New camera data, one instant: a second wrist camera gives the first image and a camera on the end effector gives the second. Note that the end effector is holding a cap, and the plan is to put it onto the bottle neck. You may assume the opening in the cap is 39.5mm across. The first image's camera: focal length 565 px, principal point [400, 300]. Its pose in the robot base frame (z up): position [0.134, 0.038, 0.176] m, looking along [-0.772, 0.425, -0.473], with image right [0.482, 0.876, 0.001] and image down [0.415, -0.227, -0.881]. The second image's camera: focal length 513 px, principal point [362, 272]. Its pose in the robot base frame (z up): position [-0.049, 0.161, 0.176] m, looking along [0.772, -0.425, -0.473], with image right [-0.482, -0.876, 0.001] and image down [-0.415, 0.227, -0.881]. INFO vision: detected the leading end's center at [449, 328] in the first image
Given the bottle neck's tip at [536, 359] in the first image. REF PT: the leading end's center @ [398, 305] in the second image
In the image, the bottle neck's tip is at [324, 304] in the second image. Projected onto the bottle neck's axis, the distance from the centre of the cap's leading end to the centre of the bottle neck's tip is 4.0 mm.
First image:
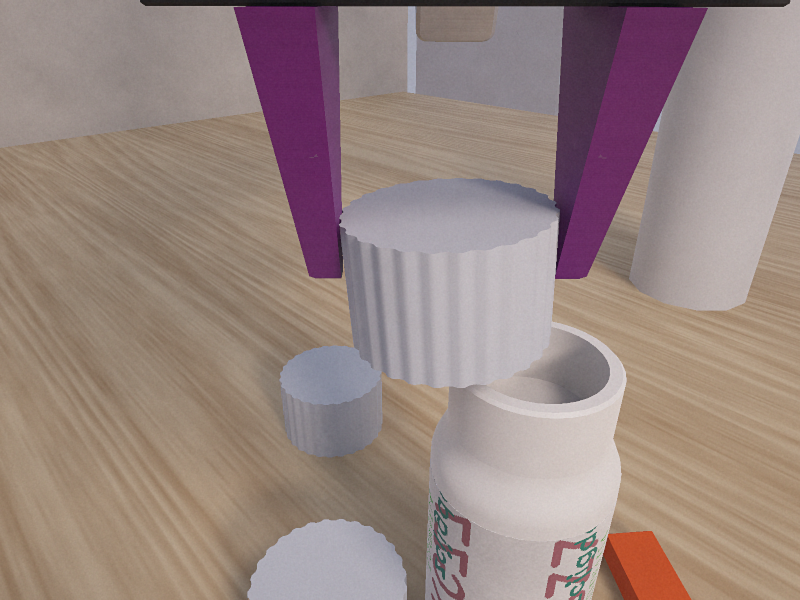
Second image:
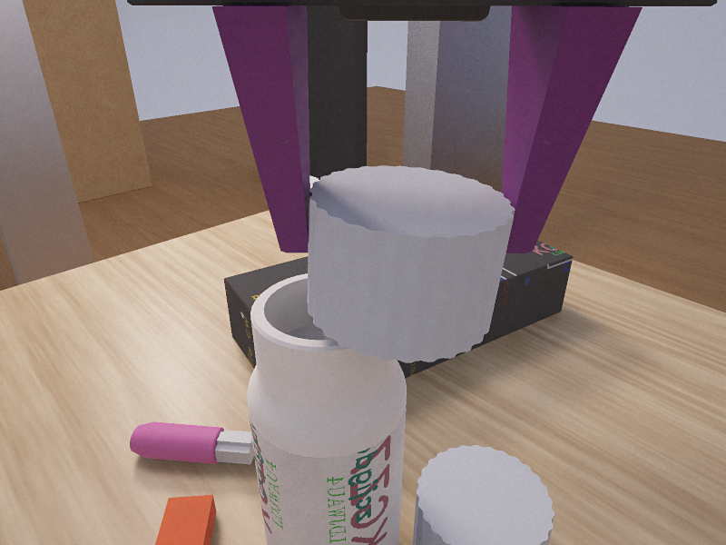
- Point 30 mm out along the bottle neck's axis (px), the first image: [553, 233]
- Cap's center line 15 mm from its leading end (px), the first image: [448, 269]
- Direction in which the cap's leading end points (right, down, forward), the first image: [0.06, 0.88, 0.47]
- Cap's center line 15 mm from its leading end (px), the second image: [404, 251]
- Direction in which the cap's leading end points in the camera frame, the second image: [-0.07, 0.88, 0.47]
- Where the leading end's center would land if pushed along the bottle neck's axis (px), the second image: [397, 319]
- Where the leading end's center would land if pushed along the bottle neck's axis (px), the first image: [449, 343]
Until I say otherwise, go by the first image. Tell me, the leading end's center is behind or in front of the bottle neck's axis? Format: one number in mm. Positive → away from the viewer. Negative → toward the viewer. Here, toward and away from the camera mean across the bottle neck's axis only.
3
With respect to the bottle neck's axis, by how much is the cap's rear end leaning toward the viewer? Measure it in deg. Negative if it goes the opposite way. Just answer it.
0.8
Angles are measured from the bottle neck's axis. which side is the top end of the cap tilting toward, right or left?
left
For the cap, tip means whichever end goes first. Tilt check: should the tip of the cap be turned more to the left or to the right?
left
